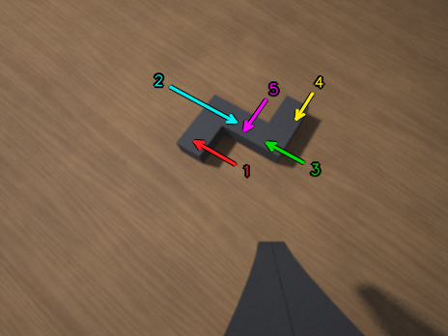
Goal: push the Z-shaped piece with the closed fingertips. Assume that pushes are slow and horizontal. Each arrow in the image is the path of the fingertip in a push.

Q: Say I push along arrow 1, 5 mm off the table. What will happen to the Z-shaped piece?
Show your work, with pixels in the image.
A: The push goes from [234, 164] to [195, 141].
In the image, it goes mostly left.
The center of mass is at [245, 129].
The push's line passes below the center of mass.
Pushing left, below the center of mass, turns it clockwise.
Answer: It slides, and turns clockwise by about 15° (seen from above).
